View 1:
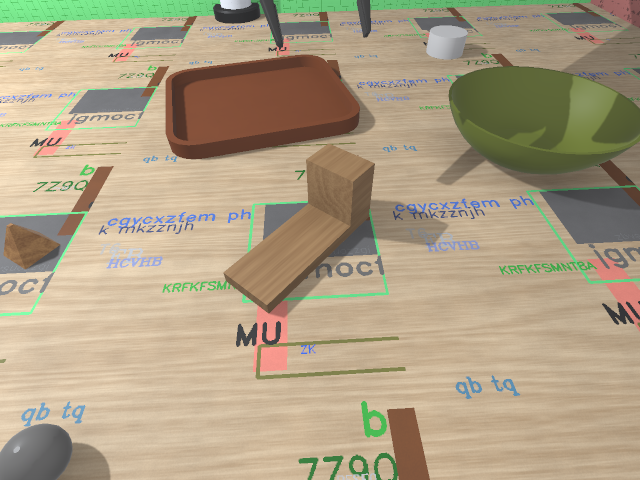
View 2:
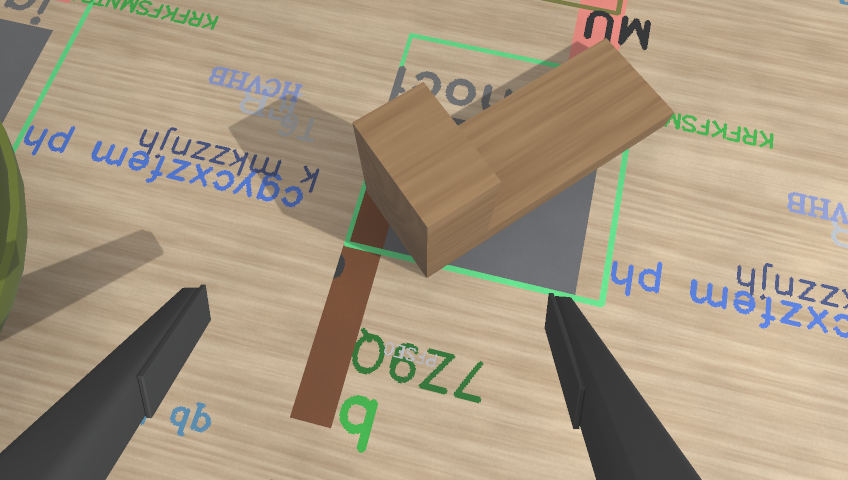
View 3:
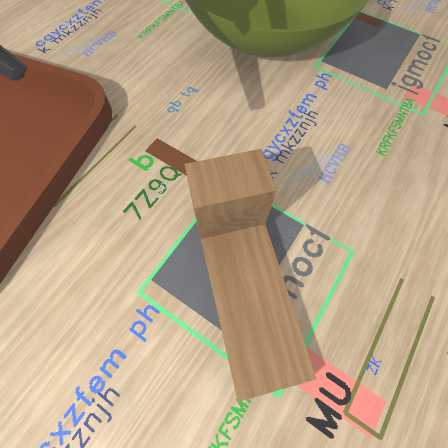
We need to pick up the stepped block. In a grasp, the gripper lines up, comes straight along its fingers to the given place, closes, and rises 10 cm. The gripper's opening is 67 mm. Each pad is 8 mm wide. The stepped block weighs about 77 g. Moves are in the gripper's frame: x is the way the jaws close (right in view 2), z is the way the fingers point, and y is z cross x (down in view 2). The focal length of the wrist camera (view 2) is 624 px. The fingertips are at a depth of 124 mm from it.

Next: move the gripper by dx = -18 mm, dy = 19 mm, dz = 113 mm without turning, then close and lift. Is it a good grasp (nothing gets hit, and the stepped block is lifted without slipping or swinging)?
No

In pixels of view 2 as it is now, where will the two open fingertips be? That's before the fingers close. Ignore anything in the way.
(266, 188) and (444, 192)
